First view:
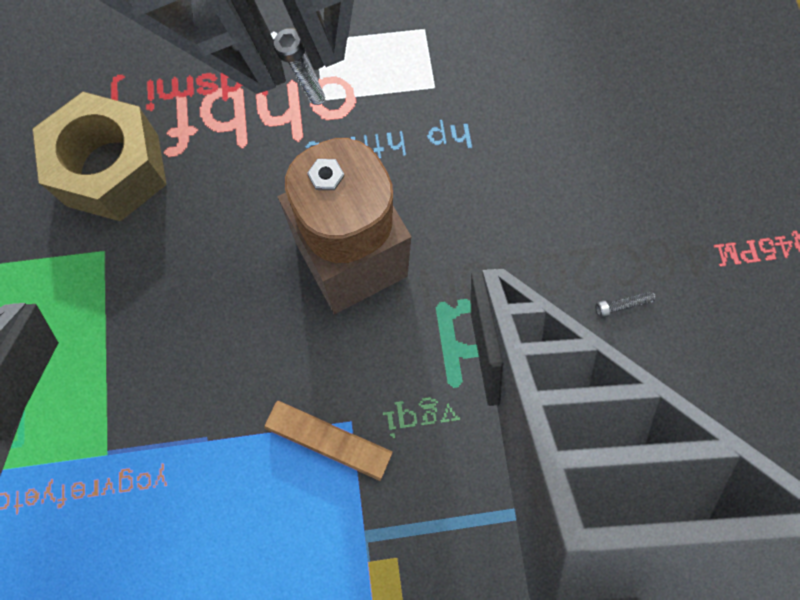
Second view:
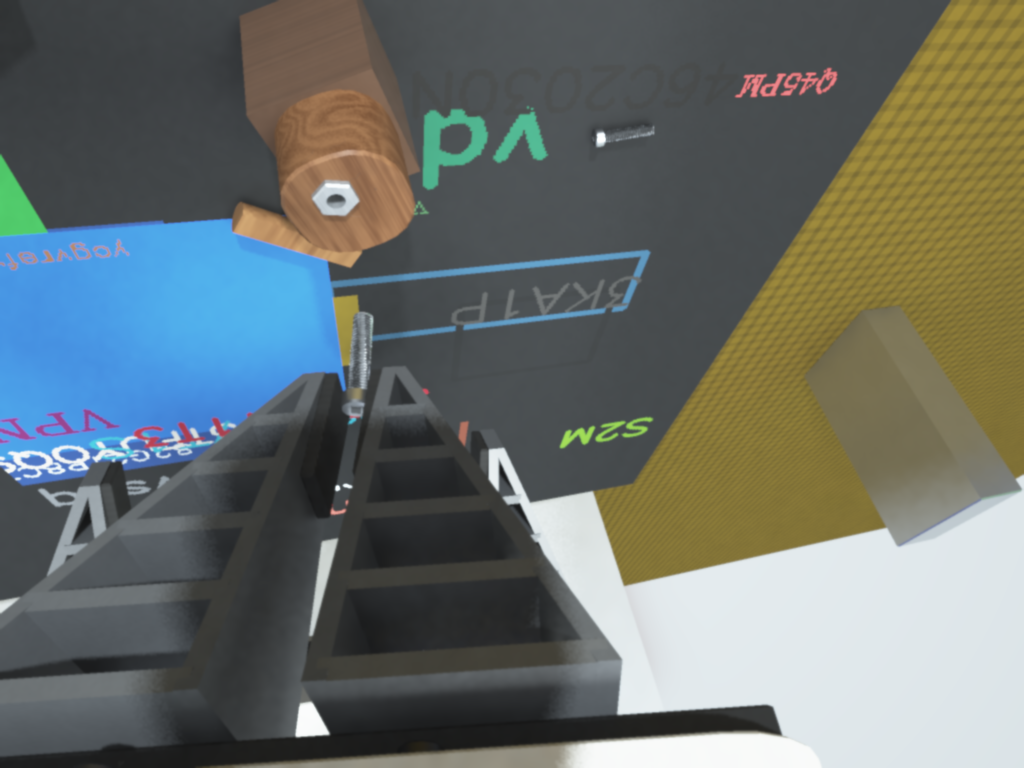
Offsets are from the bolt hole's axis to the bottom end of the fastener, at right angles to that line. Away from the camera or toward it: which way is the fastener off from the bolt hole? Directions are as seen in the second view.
toward
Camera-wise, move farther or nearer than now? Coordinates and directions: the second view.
Farther
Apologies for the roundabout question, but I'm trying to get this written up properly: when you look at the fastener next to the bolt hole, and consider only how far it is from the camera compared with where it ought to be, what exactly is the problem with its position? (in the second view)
It's too close to the camera
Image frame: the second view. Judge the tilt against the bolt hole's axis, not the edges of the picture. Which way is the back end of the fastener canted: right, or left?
It's canted left.
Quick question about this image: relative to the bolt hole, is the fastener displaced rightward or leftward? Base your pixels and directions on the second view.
It's displaced rightward.
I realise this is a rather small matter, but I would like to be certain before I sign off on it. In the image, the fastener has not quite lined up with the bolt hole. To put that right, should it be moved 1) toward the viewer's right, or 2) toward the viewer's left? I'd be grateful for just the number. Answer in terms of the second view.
2
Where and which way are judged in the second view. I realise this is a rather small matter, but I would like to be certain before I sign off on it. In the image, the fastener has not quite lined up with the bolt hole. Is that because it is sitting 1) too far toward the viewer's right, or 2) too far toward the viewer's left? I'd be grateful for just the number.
1
